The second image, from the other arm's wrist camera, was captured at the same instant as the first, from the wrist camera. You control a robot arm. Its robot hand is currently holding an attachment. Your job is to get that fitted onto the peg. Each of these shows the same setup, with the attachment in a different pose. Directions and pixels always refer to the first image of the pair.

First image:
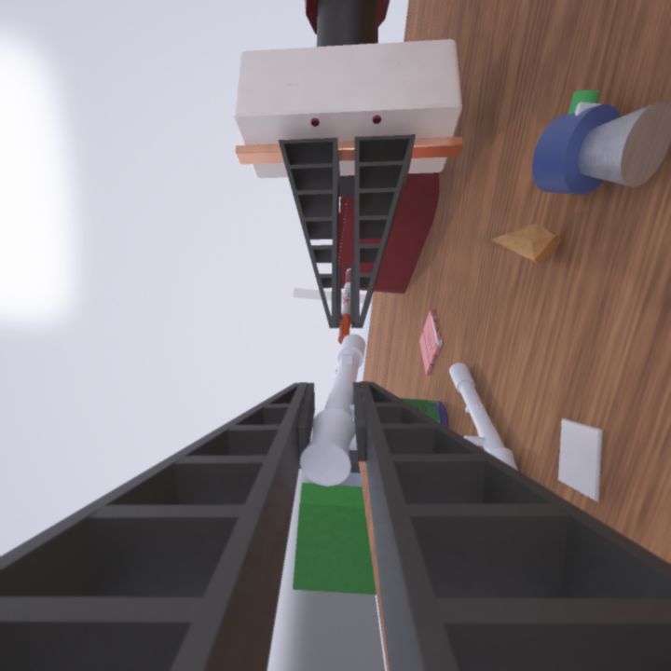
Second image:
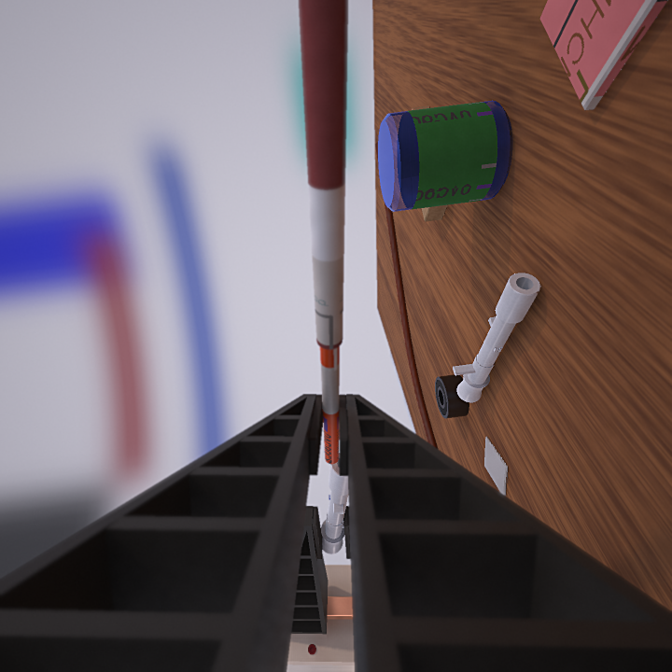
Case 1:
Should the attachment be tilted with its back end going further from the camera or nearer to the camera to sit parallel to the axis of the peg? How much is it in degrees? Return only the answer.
Further, 1 deg
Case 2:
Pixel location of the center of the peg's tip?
(343, 340)
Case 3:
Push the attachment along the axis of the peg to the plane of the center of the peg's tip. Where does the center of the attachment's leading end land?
(354, 340)
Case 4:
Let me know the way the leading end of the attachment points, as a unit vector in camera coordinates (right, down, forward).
[0.14, -0.31, 0.94]

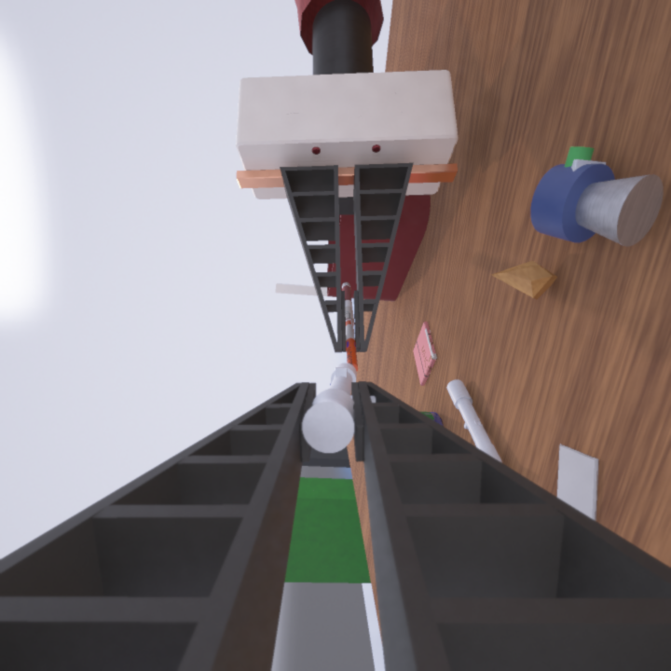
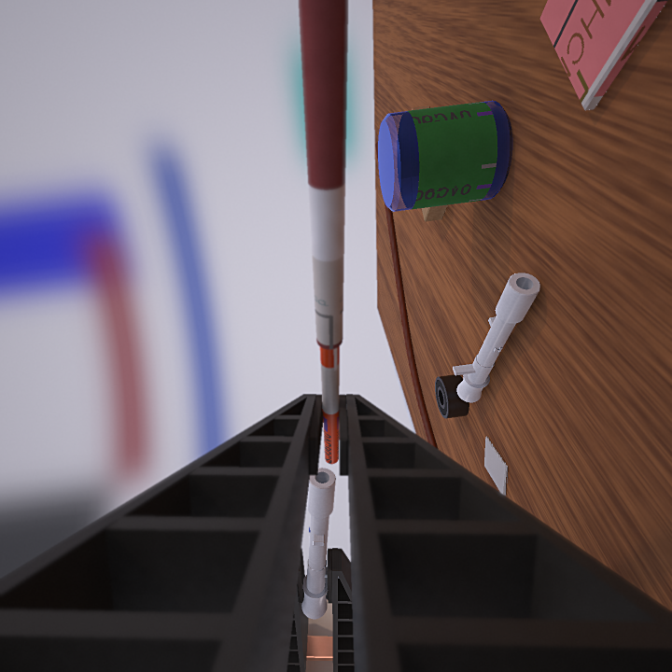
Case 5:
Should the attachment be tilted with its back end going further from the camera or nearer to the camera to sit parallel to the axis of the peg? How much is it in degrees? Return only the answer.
Further, 19 deg
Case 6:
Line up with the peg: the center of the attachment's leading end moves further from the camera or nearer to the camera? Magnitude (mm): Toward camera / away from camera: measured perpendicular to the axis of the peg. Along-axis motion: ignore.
Further, 2.9 mm
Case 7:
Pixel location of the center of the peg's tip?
(352, 368)
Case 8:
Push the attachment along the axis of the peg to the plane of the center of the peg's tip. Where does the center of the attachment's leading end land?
(344, 363)
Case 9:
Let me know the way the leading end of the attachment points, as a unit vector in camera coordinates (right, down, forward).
[0.09, -0.04, 1.00]

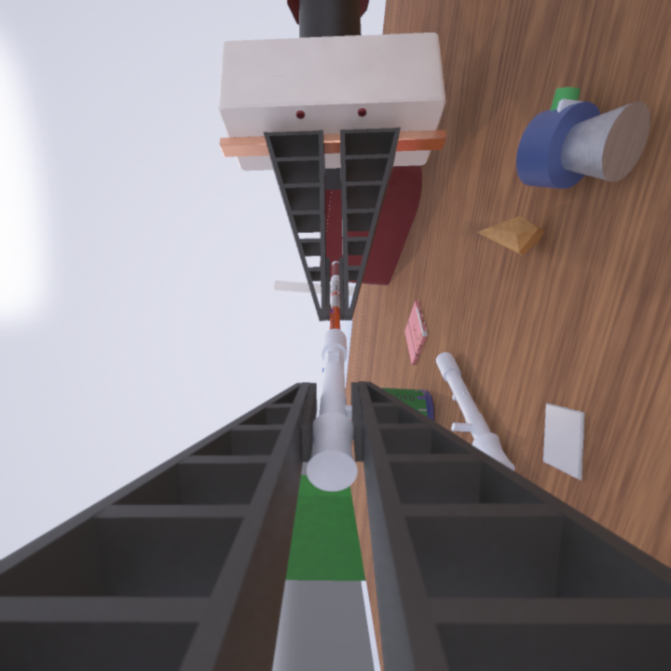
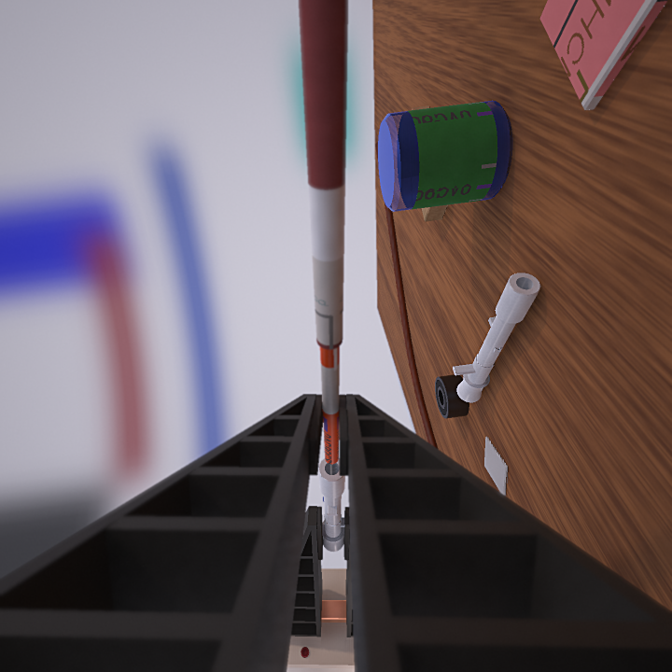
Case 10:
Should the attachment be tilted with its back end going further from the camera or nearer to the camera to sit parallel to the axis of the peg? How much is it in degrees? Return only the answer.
0 deg
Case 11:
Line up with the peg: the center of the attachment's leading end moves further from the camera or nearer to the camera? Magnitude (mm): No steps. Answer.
0.0 mm
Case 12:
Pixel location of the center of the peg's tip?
(334, 332)
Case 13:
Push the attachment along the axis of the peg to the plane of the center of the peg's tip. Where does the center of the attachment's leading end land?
(334, 332)
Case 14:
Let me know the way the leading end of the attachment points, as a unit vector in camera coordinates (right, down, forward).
[0.02, -0.36, 0.93]

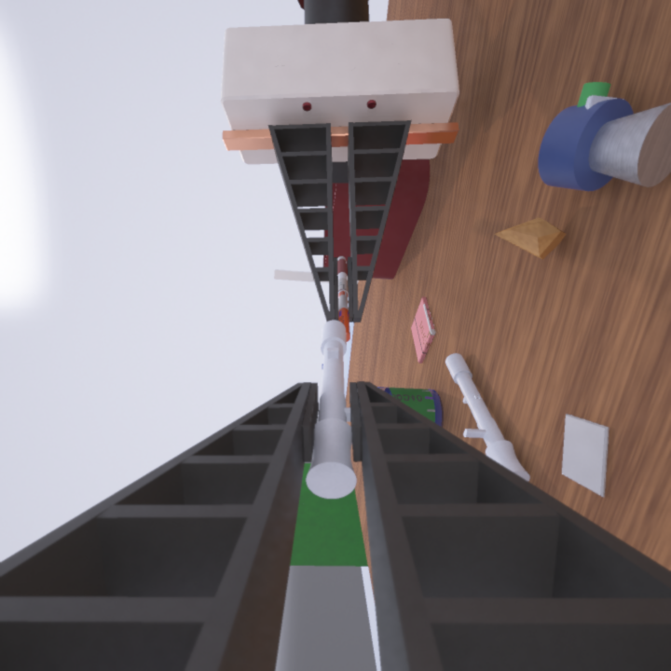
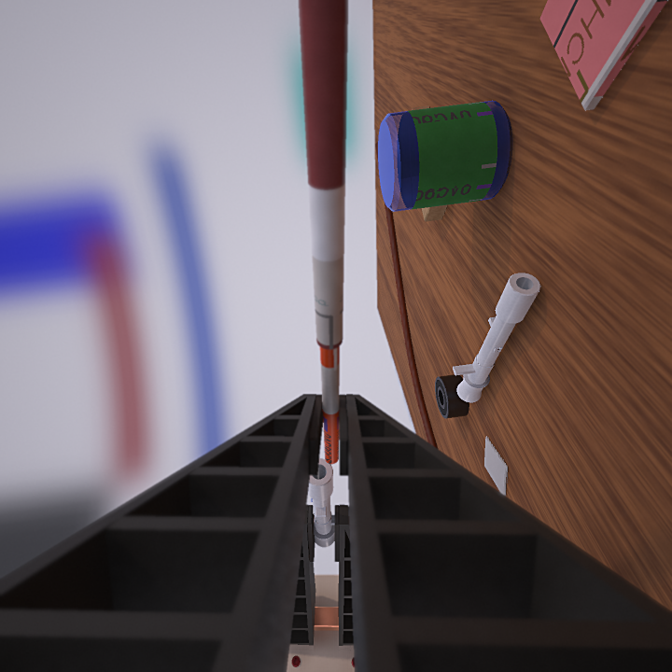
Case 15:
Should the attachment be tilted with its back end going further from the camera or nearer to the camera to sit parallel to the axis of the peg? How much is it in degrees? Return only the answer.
Nearer, 3 deg
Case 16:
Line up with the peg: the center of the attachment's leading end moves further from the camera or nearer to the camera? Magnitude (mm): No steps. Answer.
Further, 4.2 mm
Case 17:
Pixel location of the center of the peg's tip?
(344, 337)
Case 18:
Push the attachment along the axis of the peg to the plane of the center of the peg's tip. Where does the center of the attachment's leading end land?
(334, 328)
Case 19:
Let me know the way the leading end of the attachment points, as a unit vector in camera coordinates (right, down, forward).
[0.02, -0.44, 0.90]

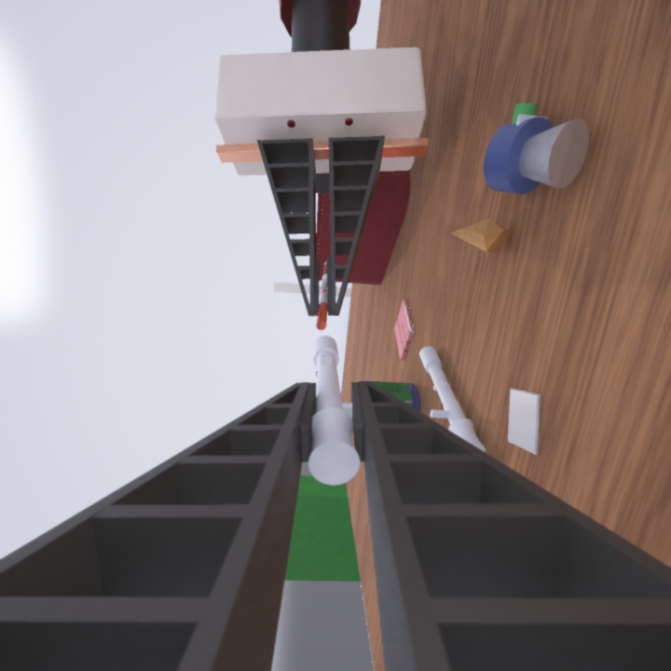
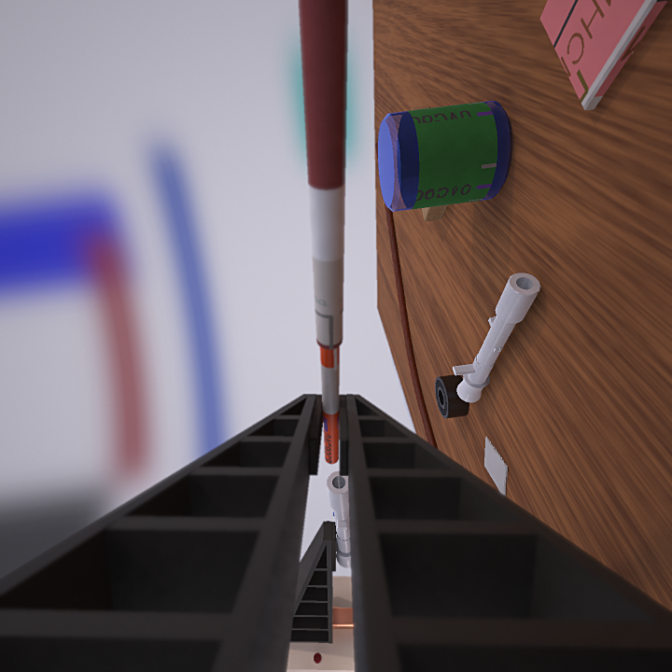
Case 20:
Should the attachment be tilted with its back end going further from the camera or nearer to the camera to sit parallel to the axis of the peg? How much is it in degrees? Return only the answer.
Further, 4 deg
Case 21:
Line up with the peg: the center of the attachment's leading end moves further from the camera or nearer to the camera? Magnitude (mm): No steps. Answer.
Nearer, 0.8 mm
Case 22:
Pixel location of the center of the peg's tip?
(321, 325)
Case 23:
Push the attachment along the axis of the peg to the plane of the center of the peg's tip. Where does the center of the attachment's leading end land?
(326, 327)
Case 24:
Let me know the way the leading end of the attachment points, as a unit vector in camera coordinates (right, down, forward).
[-0.04, -0.30, 0.95]

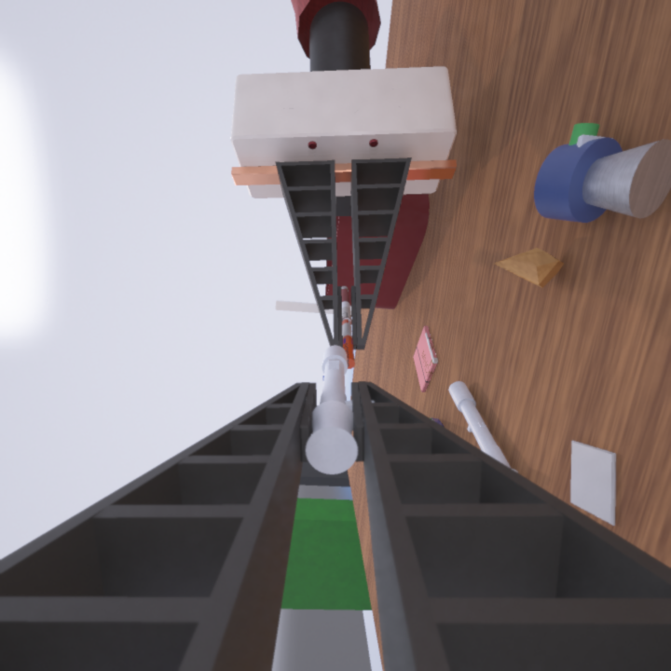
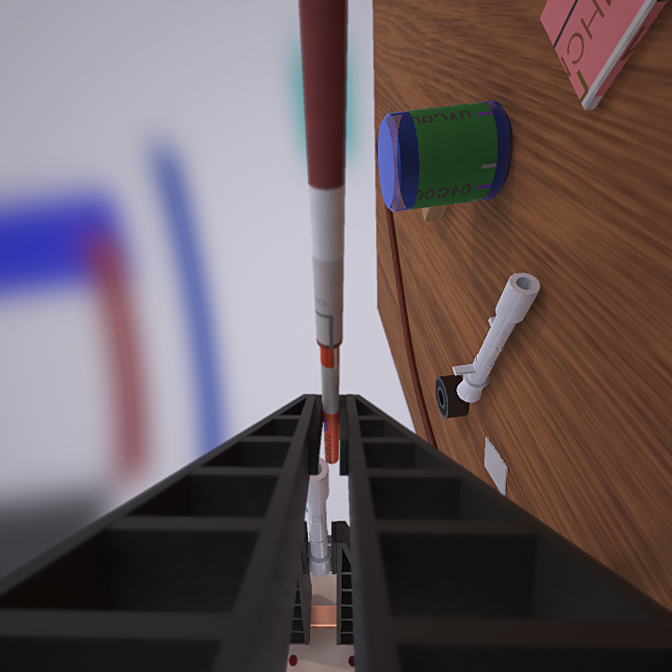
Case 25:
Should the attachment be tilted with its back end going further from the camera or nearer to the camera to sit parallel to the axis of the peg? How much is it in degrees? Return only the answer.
Further, 7 deg
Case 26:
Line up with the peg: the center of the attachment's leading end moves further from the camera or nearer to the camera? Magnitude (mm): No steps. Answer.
Further, 4.0 mm
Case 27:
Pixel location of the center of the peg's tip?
(349, 363)
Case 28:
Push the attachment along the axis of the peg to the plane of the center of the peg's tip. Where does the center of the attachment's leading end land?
(335, 355)
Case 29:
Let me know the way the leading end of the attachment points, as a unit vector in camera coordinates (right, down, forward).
[0.02, -0.20, 0.98]
